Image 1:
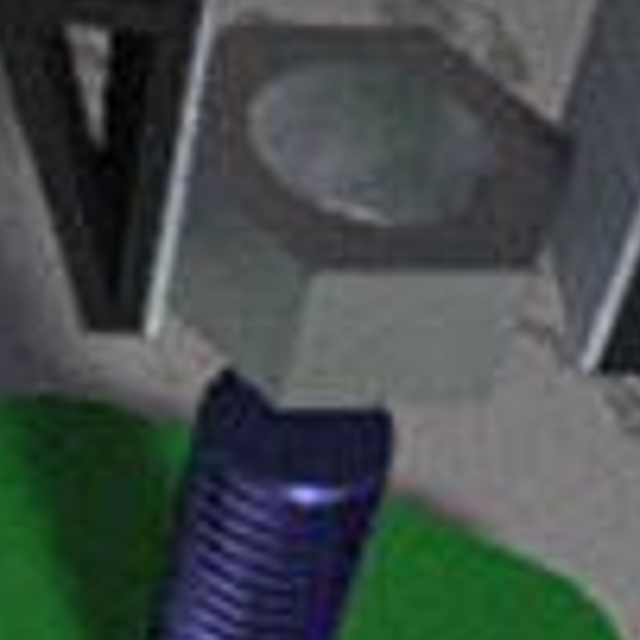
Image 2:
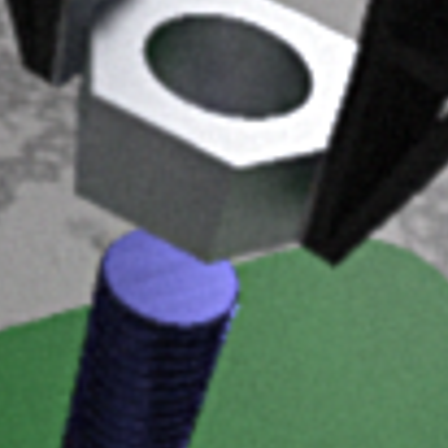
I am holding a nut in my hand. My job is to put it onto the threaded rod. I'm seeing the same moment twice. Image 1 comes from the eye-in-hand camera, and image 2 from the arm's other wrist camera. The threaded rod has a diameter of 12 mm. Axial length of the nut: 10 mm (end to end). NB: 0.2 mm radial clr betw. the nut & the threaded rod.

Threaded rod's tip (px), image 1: (299, 420)
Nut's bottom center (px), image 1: (338, 278)
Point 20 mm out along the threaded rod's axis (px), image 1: (365, 171)
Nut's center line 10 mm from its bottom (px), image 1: (373, 143)
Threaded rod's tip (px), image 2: (171, 274)
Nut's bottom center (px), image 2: (201, 166)
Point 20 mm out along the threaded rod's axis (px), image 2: (221, 89)
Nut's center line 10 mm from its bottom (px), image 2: (229, 66)
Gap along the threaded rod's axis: 12.1 mm
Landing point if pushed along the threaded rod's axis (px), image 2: (172, 273)
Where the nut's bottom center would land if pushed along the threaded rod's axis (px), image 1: (299, 422)
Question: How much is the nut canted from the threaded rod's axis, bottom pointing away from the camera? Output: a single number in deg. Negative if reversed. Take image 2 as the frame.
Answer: 0.1
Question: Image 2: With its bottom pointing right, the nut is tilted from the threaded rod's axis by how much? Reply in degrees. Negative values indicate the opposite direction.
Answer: -0.1
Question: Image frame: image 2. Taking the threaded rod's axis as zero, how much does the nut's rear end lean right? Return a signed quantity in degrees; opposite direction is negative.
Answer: 0.1
